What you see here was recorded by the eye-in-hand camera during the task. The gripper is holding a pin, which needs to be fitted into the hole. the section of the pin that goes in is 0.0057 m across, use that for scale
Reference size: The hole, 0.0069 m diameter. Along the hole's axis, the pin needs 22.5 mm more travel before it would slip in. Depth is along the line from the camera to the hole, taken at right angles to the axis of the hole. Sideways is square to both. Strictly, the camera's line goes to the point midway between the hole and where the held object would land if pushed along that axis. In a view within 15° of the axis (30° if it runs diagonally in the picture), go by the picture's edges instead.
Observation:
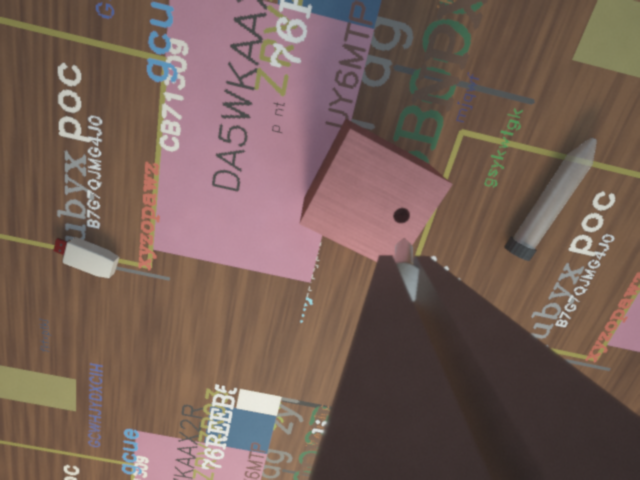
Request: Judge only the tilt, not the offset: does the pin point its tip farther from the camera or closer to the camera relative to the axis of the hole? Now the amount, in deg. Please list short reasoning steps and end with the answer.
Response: Tip at (404, 238)
20 mm back along its center line: (403, 263)
If it were straight, that would be at (416, 263)
The difference has a component of 5.7 px closer to the camera
At about 2.9 px/mm, that's 5.7 / 2.9 = 2.0 mm
Its back end leans asin(2.0 / 20) = 6° that way, so its tip points farther from the camera
Final answer: Farther, 6°
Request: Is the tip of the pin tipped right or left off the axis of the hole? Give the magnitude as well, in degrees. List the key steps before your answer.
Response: Tip at (404, 238)
20 mm back along its center line: (403, 263)
If it were straight, that would be at (416, 263)
The difference has a component of 11.3 px left
At about 3.31 px/mm, that's 11.3 / 3.31 = 3.4 mm
Its back end leans asin(3.4 / 20) = 10° that way, so its tip points right
Final answer: Right, 10°
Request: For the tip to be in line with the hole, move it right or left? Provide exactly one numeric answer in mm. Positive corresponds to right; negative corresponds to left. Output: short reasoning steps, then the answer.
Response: Tip at (404, 238), hole at (401, 215)
Gap along the axis ≈ 22.5 mm
Pushed straight in, it lands at (394, 217)
Its miss has a component of 7.5 px left
Scale that way ≈ 2.52 px/mm
Offset = 7.5 / 2.52 = 3.0 mm
Final answer: 3.0
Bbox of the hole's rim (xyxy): [393, 207, 410, 223]
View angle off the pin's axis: 22°
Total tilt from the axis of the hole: 11°
